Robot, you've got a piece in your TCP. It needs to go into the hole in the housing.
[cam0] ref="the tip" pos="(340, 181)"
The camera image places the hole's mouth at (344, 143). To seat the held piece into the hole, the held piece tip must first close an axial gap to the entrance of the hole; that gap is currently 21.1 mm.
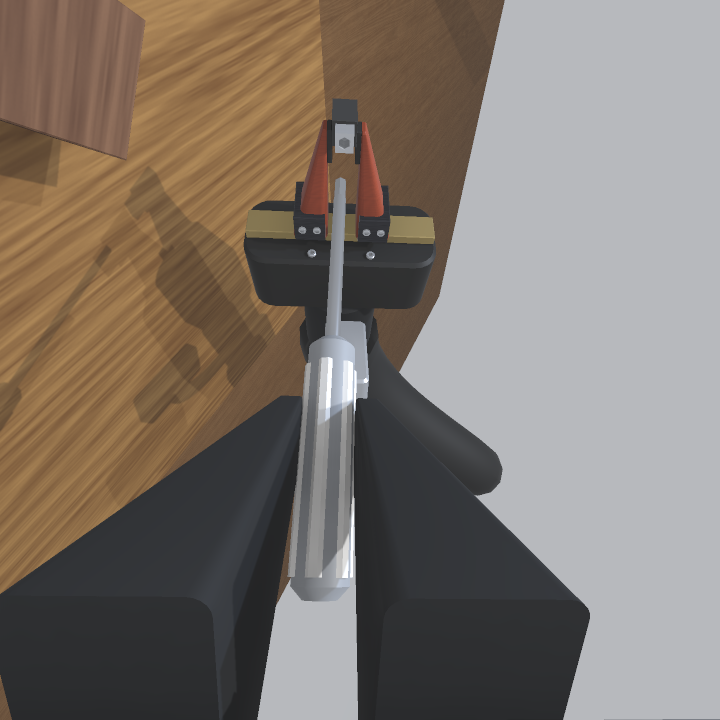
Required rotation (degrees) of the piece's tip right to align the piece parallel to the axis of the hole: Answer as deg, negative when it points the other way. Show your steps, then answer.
Tip at (340, 181)
50 mm back along its center line: (335, 278)
If it were straight, that would be at (339, 273)
The difference has a component of 3.3 px left
At about 2.81 px/mm, that's 3.3 / 2.81 = 1.2 mm
Its rear end leans asin(1.2 / 50) = 1° that way, so its tip points right
Answer: -1
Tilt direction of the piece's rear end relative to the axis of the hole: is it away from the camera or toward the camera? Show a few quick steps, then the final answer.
If it were straight, the piece would be seen about 37° from end-on
It's seen about 40° from end-on
Its rear end leans 40 - 37 = 3° away from the camera, so its tip points toward the camera
Answer: away
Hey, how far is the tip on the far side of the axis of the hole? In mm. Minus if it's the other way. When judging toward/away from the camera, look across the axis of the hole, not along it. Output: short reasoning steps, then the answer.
Tip at (340, 181), hole at (344, 143)
Gap along the axis ≈ 21.1 mm
Pushed straight in, it lands at (341, 150)
Its miss has a component of 6.9 px away from the camera
Scale that way ≈ 2.15 px/mm
Offset = 6.9 / 2.15 = 3.2 mm
Answer: +3.2
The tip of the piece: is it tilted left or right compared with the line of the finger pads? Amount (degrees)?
0°
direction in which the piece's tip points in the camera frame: [0.01, -0.89, 0.46]
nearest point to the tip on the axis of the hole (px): (344, 175)
